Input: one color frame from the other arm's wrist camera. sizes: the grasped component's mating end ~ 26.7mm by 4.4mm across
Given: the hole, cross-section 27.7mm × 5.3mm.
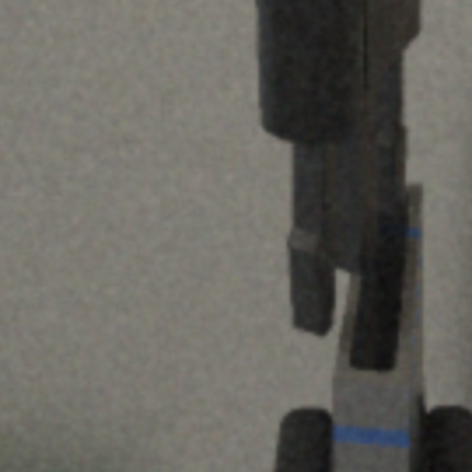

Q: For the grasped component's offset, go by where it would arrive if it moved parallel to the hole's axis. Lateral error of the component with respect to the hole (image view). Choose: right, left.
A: Left
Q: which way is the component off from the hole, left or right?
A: left
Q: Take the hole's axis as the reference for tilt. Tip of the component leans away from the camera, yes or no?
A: No
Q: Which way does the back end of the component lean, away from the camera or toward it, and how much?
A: Away from the camera, 4.2 degrees.
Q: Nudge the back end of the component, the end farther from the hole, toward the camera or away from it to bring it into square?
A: Toward the camera
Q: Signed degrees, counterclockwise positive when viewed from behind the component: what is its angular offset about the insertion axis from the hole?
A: -17.9
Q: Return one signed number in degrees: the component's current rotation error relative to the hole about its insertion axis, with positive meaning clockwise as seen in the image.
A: 17.9
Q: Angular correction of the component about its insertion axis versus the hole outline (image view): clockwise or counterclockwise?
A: counterclockwise
